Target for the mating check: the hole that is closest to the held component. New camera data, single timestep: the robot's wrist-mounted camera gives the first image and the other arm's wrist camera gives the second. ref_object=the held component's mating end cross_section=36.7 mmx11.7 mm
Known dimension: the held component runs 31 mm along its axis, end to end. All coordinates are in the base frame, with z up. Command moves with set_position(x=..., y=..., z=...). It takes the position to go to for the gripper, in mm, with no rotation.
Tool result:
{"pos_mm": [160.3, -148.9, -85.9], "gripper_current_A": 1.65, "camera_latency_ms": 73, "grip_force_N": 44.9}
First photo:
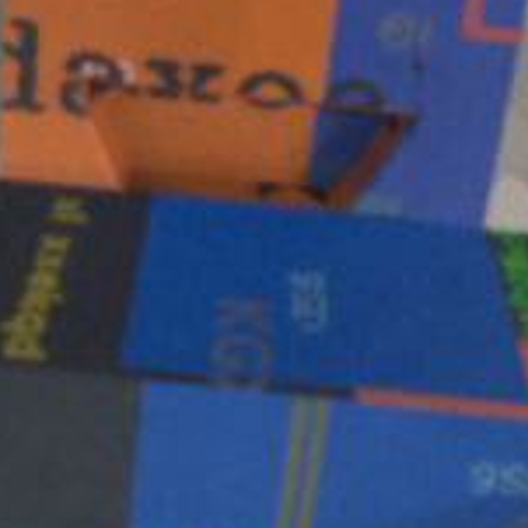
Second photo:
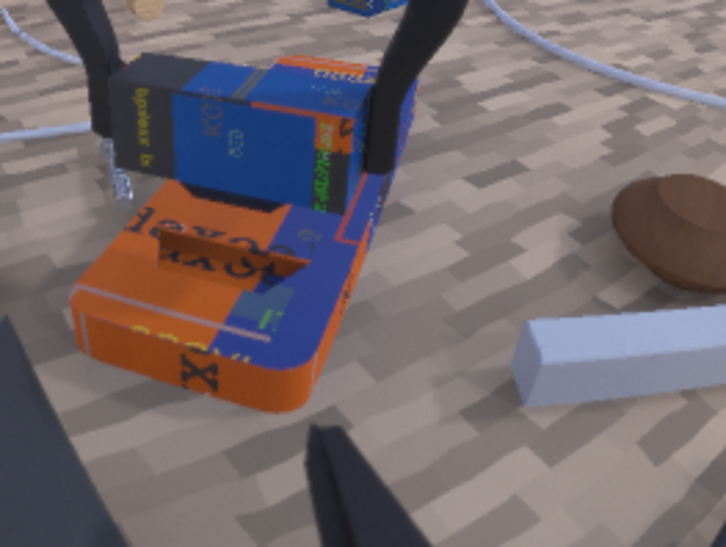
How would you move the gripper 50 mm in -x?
set_position(x=110.3, y=-148.9, z=-85.9)
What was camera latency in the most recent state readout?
73 ms
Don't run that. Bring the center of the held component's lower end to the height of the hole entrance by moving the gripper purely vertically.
set_position(x=160.3, y=-148.9, z=-105.5)
